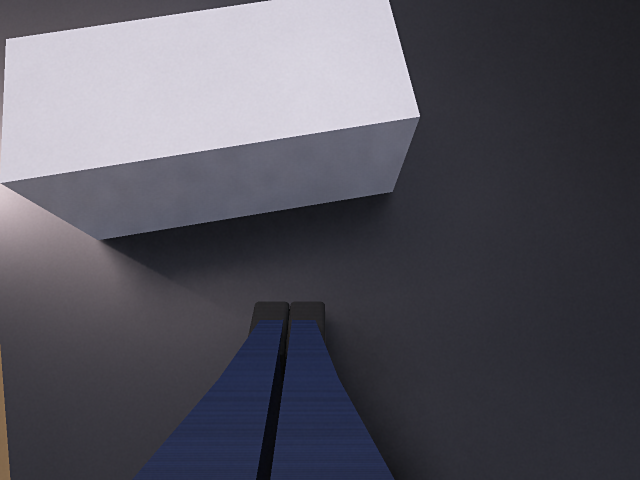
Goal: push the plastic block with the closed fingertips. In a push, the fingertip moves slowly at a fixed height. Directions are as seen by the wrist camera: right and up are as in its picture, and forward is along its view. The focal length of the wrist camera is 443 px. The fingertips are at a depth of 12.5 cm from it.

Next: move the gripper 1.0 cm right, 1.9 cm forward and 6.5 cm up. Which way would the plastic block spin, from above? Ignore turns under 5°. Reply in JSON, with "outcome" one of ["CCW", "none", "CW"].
{"outcome": "CCW"}
